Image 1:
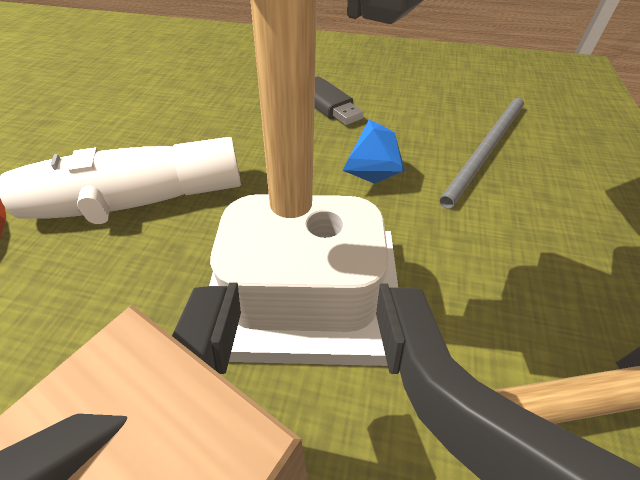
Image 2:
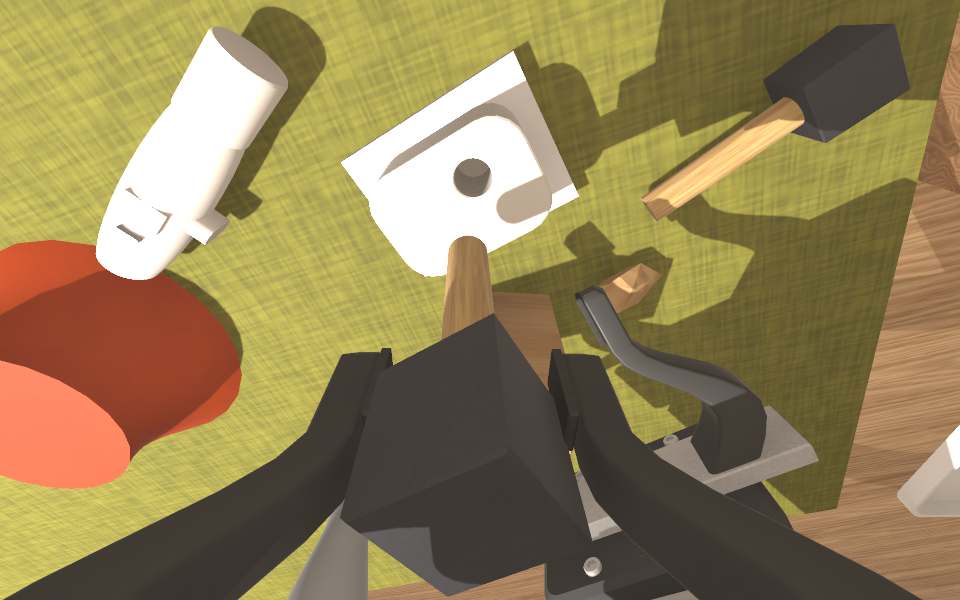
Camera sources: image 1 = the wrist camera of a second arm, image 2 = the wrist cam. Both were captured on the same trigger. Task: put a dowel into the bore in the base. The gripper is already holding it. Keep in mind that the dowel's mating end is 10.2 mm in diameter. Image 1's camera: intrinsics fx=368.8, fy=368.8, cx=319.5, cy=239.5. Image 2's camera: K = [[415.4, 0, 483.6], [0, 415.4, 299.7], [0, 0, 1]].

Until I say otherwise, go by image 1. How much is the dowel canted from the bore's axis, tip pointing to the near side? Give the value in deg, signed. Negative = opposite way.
1
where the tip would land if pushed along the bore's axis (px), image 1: (295, 252)
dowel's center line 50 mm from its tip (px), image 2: (470, 387)
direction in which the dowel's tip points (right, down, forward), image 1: [-0.03, 0.66, 0.75]

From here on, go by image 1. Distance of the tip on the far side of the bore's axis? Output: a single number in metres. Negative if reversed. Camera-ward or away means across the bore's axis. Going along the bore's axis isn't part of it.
-0.0109

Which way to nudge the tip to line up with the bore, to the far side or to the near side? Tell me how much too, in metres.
far side, 0.0109 m
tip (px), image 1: (291, 203)

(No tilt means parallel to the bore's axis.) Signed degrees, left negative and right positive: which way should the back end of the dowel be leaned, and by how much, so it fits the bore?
-2°

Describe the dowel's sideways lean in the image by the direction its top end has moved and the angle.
Right, 2°
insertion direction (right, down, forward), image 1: [0.00, 0.65, 0.76]
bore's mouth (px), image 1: (325, 223)
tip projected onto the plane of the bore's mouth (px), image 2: (468, 225)
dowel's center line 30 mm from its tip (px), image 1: (286, 80)
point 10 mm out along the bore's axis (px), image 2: (472, 189)
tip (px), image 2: (467, 253)
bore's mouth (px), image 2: (473, 178)
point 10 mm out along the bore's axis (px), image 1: (325, 198)

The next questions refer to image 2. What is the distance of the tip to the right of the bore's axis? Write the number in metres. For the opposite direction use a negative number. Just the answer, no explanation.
-0.0008
